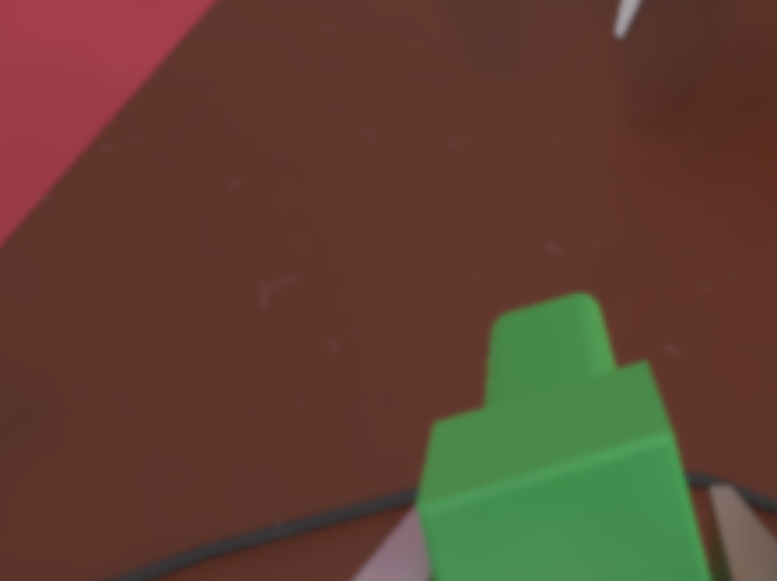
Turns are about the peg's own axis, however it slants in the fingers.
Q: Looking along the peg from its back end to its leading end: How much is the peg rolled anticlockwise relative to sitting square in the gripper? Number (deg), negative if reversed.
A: 15
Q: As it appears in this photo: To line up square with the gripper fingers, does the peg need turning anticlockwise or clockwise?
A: Clockwise
